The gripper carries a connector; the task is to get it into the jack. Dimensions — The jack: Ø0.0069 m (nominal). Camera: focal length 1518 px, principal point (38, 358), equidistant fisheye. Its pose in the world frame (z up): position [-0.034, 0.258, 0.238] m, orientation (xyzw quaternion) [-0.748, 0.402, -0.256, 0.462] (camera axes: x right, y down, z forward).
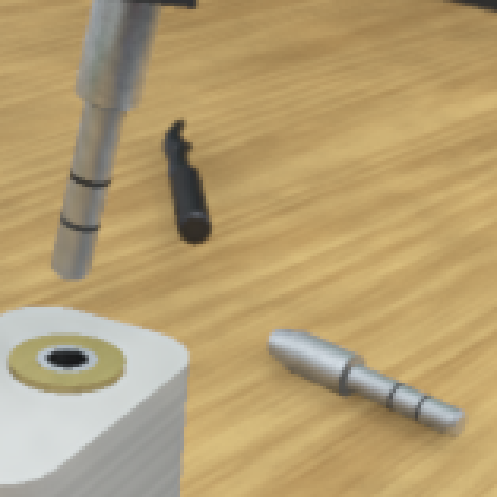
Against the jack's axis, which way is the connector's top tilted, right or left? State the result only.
right
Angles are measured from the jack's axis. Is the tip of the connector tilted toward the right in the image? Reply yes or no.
no
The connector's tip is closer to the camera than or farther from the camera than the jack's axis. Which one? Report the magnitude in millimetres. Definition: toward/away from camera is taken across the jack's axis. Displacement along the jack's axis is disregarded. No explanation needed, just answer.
0 mm
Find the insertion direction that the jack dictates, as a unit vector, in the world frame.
[0.00, 0.00, -1.00]
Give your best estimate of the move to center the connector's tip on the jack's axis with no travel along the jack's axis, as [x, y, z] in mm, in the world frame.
[-0.1, -0.1, 0.0]
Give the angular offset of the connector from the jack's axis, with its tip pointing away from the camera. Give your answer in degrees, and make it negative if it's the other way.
4.9
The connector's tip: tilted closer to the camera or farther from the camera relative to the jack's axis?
farther
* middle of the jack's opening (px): (67, 358)
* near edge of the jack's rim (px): (67, 368)
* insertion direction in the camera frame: [-0.01, 0.90, 0.44]
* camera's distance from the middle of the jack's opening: 24.2 cm
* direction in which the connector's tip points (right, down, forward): [-0.18, 0.84, 0.51]
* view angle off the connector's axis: 62.6°
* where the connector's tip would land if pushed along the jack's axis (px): (67, 358)
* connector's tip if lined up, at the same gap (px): (69, 273)
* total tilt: 11.1°
